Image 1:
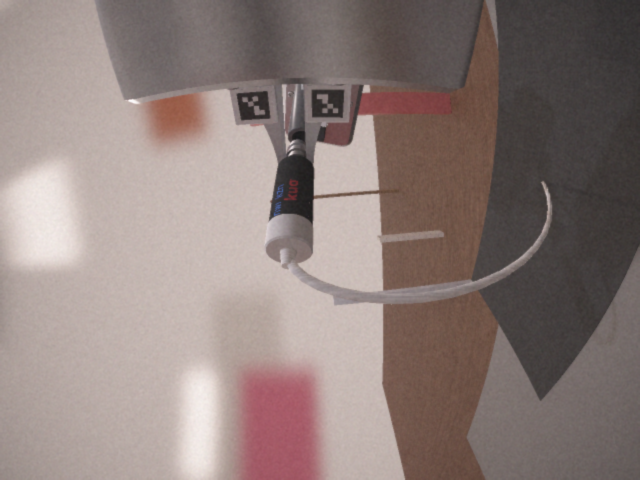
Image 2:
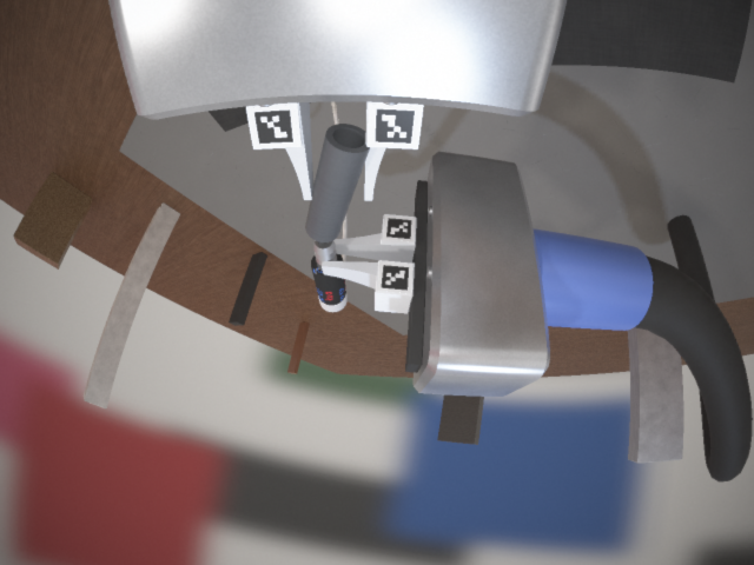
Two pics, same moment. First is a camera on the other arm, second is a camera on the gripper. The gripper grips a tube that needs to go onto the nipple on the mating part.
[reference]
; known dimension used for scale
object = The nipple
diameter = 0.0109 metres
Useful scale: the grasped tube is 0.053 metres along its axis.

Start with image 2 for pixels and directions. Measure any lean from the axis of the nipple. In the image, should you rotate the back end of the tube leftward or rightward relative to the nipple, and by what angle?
Leftward, 14°
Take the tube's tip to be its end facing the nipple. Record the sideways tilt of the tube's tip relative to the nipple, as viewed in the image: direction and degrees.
Left, 14°
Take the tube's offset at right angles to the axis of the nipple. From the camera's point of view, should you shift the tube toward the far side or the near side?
The near side
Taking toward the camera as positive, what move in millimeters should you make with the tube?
1.6 mm
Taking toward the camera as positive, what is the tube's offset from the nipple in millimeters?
-1.6 mm
